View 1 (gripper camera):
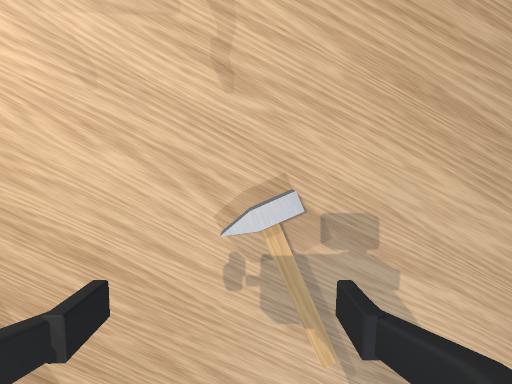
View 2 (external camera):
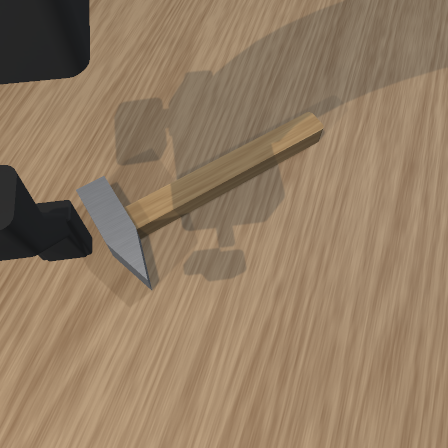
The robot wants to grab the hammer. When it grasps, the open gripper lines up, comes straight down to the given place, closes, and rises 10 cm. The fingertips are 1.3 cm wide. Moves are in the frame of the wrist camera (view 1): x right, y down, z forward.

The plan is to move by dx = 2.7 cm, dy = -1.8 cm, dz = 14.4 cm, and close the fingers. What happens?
It's held firmly, and lifts cleanly.

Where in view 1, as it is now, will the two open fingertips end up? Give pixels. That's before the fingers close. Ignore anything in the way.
[222, 218] and [316, 219]

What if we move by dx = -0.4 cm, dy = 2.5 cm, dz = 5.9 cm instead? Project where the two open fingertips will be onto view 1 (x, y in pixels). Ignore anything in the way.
[157, 297] and [301, 297]
